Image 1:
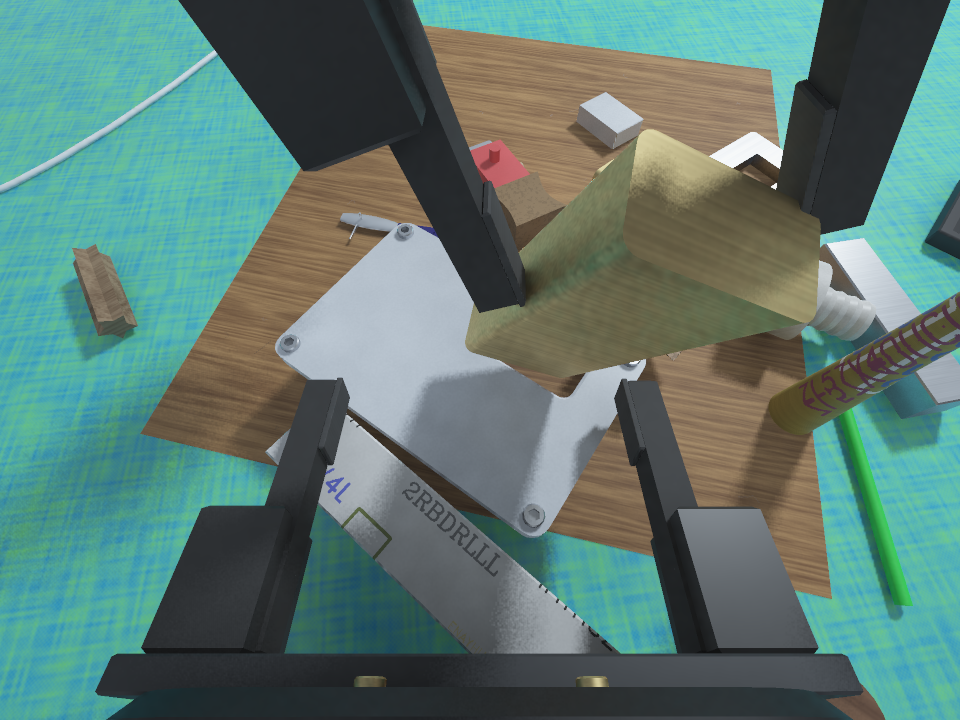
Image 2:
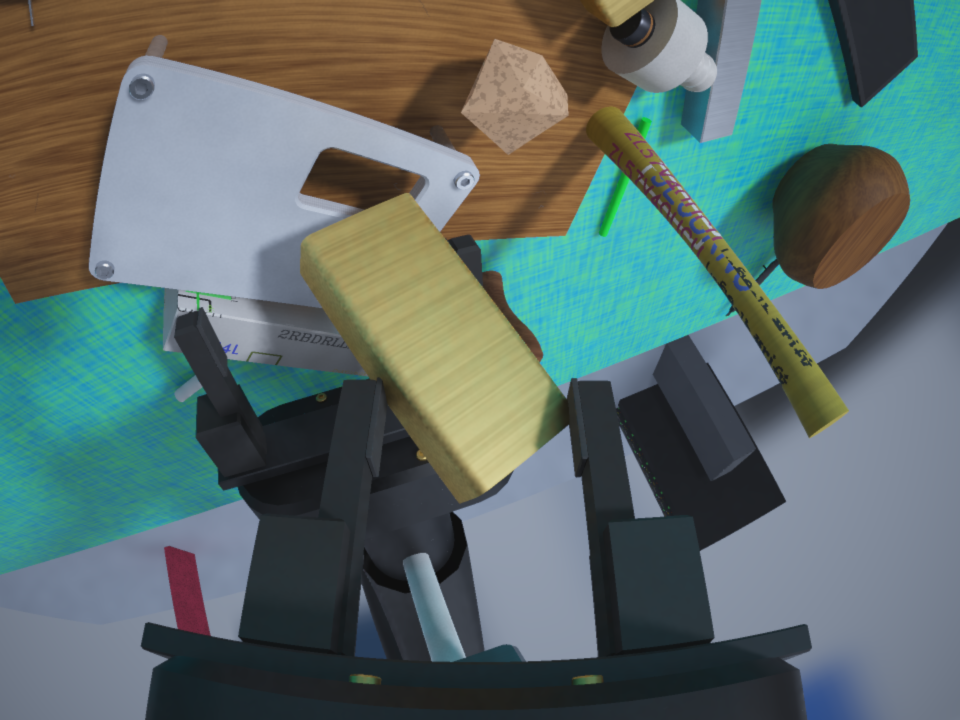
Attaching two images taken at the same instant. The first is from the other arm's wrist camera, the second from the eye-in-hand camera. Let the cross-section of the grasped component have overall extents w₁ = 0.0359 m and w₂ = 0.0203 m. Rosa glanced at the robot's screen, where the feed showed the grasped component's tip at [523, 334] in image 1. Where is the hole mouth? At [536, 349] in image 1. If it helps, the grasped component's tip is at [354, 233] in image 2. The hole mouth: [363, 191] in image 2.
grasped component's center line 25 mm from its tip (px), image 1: [561, 315]
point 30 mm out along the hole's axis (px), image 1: [548, 299]
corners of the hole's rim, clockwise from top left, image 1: [509, 303], [598, 353], [567, 400], [476, 344]
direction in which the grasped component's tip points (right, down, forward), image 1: [-0.31, 0.14, 0.94]
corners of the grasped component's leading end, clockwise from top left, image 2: [300, 238], [412, 190], [399, 230], [299, 277]
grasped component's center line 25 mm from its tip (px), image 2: [402, 300]
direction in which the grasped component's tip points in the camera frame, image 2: [-0.59, -0.80, 0.11]
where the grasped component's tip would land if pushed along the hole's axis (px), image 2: [346, 202]
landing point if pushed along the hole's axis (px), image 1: [520, 356]
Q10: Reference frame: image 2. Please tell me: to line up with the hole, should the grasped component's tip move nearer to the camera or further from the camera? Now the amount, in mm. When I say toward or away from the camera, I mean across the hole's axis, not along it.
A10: 2 mm nearer
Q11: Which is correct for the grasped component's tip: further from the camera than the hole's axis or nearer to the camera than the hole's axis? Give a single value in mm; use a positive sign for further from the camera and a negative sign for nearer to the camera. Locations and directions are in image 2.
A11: +2
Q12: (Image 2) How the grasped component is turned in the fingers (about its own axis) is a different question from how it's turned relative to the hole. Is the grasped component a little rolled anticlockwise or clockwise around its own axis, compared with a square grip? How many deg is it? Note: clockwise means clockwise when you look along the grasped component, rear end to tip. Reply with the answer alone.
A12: 23° clockwise
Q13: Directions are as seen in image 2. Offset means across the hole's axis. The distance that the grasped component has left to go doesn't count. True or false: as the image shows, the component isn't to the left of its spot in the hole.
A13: False
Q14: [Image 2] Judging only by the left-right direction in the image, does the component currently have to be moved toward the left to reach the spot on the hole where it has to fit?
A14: No
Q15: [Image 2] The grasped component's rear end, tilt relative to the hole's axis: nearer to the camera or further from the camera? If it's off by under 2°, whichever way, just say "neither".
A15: further
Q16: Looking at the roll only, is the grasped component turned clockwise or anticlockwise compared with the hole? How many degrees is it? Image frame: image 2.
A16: 25° anticlockwise
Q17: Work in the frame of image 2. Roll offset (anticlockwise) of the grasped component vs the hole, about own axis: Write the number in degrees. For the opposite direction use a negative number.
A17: +25
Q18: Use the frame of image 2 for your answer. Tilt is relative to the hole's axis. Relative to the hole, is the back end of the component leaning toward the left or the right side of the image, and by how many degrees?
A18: Toward the right side, 16 degrees
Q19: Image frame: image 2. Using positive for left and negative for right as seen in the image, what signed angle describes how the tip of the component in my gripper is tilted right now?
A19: 16°
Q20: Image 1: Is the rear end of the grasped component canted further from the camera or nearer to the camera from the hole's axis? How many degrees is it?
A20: 14° nearer
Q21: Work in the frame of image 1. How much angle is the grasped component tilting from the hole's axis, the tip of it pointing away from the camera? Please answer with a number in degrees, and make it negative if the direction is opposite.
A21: +14
